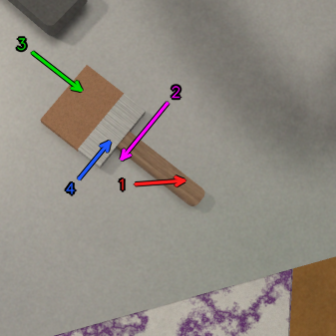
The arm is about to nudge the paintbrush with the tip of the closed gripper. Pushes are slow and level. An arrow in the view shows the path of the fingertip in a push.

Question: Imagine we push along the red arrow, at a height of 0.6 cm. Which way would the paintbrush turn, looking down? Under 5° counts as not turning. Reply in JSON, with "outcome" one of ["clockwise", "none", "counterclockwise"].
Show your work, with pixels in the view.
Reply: The push goes from [135, 184] to [183, 180].
In the view, it goes mostly right.
The center of mass is at [114, 133].
The push's line passes below the center of mass.
Pushing right, below the center of mass, turns it counterclockwise.
Answer: {"outcome": "counterclockwise"}
